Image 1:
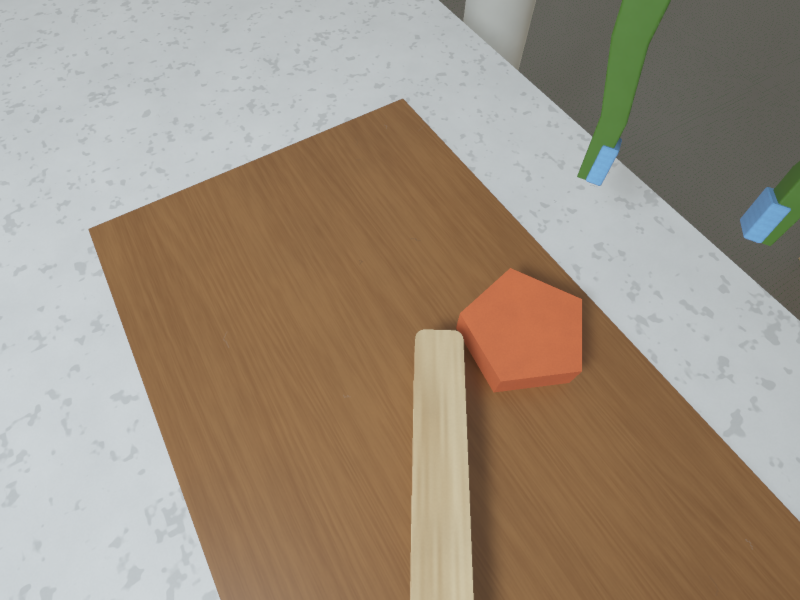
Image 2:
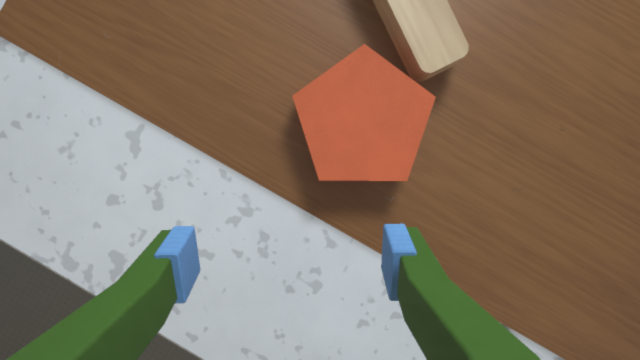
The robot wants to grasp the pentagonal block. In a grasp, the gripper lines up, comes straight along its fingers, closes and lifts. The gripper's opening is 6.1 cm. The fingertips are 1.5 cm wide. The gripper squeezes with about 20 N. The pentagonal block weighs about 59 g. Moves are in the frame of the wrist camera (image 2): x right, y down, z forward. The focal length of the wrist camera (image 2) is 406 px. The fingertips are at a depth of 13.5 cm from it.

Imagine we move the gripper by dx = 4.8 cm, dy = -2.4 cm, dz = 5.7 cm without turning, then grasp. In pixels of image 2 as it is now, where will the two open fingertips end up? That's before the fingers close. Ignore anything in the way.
[335, 177] and [464, 175]

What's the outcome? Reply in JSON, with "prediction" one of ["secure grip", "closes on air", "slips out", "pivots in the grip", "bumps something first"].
{"prediction": "closes on air"}

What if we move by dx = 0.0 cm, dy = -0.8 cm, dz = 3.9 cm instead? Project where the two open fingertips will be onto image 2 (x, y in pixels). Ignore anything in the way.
[225, 215] and [368, 213]

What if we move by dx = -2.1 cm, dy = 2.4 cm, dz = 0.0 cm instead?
[134, 322] and [318, 320]
